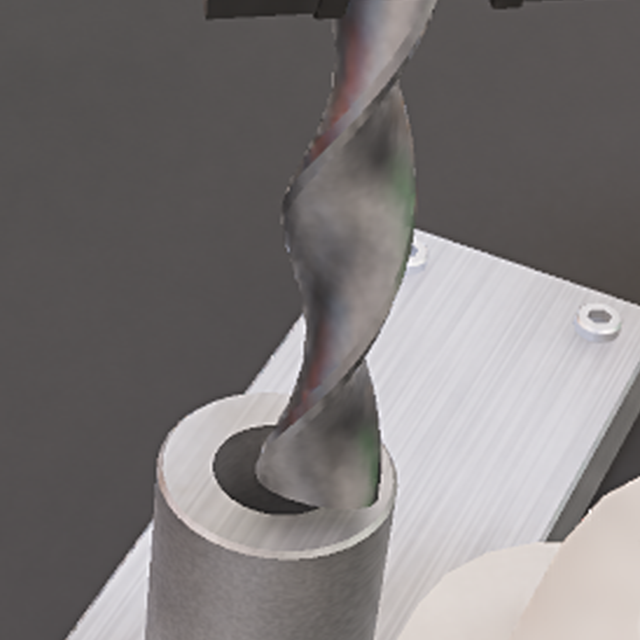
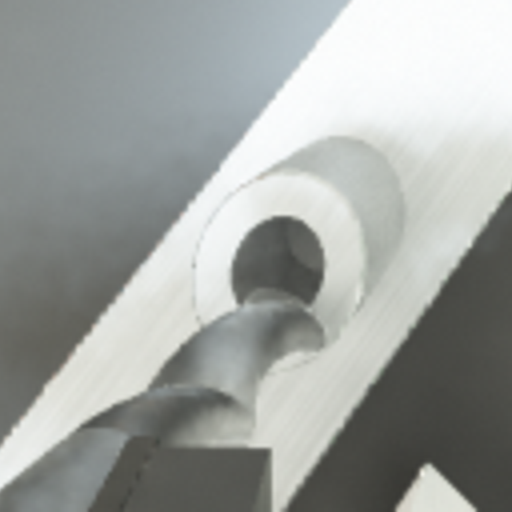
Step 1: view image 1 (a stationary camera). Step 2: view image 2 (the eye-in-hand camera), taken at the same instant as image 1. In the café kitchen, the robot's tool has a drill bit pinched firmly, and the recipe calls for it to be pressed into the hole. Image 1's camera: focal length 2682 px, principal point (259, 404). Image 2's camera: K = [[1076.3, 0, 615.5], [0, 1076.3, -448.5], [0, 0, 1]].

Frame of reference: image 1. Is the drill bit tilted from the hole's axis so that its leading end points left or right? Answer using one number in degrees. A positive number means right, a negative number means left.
1
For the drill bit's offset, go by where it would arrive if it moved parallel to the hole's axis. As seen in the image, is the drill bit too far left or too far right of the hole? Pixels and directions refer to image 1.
Too far right
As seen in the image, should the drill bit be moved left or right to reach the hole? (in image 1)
Left
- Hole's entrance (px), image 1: (278, 469)
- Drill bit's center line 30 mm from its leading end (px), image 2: (175, 429)
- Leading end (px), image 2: (287, 320)
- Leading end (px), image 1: (316, 487)
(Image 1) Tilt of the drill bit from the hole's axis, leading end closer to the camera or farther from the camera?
Closer
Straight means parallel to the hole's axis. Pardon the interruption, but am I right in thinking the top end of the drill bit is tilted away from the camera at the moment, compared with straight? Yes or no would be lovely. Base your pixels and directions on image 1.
Yes
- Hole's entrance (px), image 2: (277, 269)
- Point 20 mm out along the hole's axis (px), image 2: (209, 334)
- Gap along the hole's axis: 1.7 mm
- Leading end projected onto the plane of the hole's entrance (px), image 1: (314, 503)
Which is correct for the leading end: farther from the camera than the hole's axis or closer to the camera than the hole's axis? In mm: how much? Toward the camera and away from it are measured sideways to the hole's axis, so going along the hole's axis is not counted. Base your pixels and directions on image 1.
Closer, 3.2 mm
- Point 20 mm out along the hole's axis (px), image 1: (302, 263)
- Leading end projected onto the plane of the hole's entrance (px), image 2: (291, 314)
